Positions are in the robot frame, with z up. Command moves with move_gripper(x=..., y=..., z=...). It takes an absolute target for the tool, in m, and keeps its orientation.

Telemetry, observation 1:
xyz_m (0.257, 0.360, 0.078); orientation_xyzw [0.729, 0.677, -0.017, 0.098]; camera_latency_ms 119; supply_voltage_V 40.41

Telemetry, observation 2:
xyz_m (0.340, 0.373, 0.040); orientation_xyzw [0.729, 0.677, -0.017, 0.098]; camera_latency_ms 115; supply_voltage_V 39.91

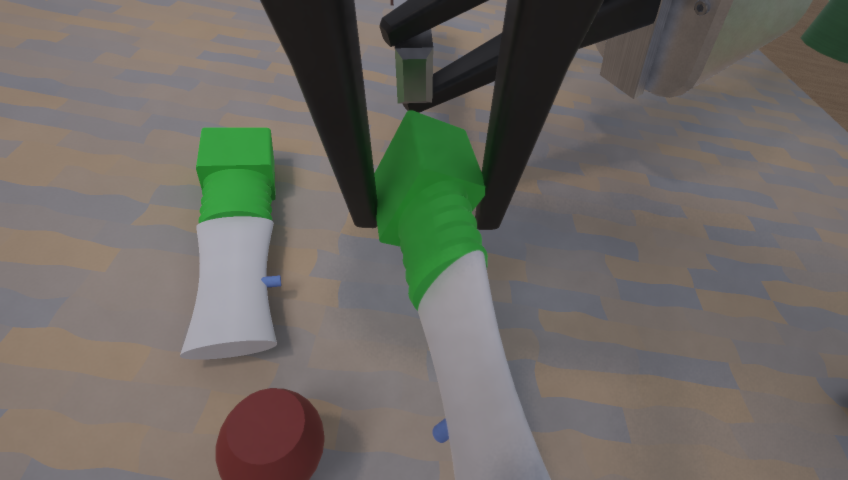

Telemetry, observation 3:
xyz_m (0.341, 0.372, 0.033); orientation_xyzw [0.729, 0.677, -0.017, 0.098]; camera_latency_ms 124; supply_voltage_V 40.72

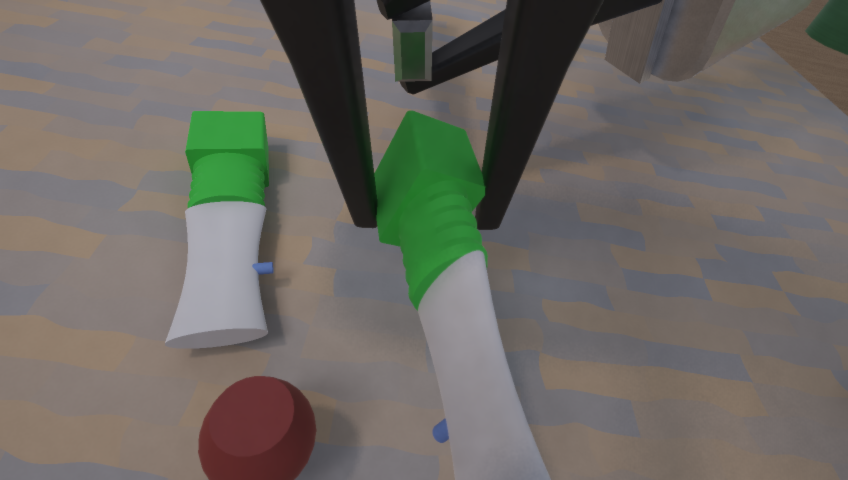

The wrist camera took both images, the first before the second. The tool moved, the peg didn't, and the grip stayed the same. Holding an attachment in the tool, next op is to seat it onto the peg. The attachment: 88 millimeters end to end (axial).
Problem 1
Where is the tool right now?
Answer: (0.341, 0.372, 0.033)

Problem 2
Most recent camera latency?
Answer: 124 ms

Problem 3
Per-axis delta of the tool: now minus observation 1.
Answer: (0.084, 0.012, -0.045)
